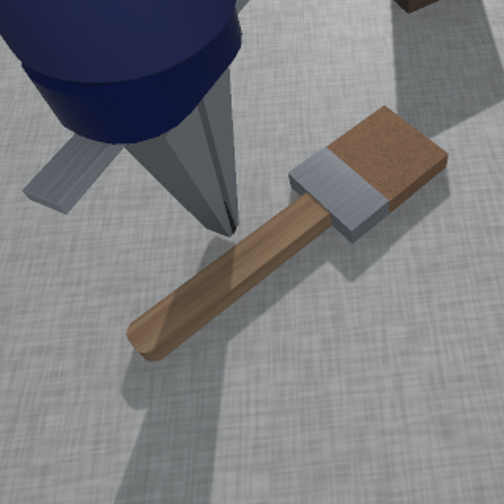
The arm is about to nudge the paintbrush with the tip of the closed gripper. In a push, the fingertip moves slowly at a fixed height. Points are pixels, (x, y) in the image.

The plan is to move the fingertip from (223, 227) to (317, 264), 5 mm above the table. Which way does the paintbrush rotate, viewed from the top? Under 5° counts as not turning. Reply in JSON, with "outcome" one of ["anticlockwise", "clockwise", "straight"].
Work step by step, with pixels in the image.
In the image, it goes mostly right.
The center of mass is at (320, 207).
The push's line passes below the center of mass.
Pushing right, below the center of mass, turns it counterclockwise.
Answer: {"outcome": "anticlockwise"}
